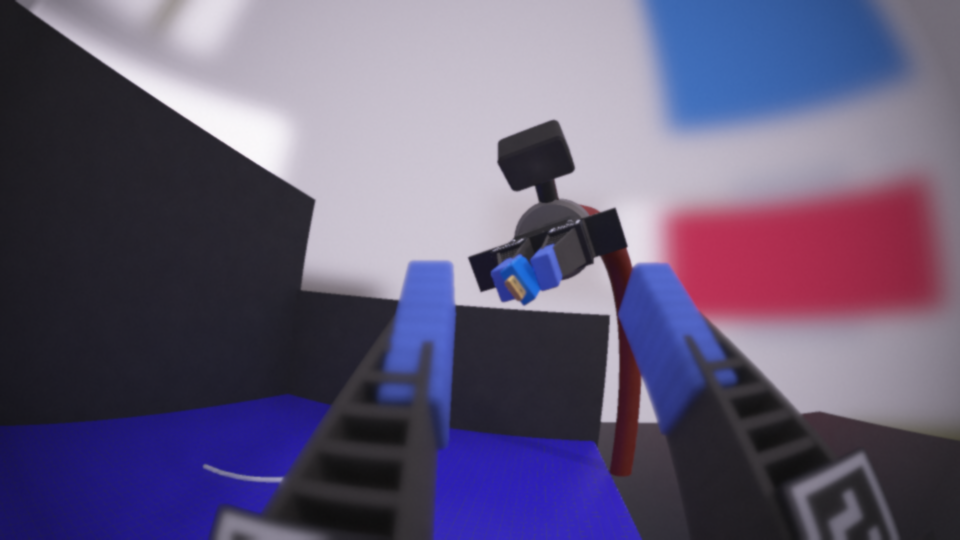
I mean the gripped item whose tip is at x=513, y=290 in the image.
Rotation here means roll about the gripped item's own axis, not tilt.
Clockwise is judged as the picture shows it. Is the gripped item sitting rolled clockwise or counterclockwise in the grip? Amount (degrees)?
17° counterclockwise
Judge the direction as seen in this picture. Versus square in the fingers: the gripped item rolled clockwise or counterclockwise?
Counterclockwise
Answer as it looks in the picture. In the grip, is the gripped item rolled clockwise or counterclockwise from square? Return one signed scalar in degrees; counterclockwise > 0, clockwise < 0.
17
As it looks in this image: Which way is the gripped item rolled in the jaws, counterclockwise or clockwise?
Counterclockwise
